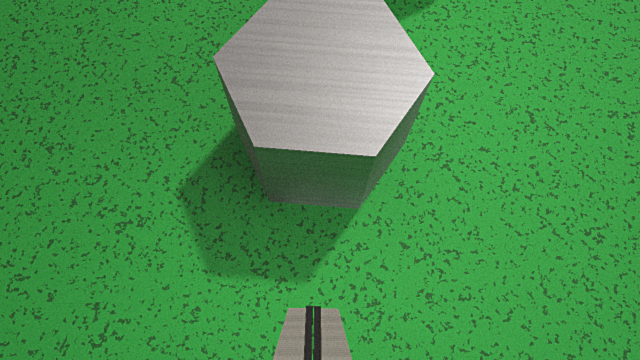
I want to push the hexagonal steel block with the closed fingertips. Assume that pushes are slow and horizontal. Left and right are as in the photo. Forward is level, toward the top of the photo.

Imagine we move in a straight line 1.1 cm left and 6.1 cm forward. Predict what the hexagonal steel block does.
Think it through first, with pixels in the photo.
The push goes from (313, 321) to (274, 93).
In the photo, it goes mostly up.
The center of mass is at (321, 105). Projected to the push's height, it's at (322, 77).
The push's line passes left of the center of mass.
Pushing up, left of the center of mass, turns it clockwise.
Answer: It slides, and turns clockwise by about 20° (seen from above).
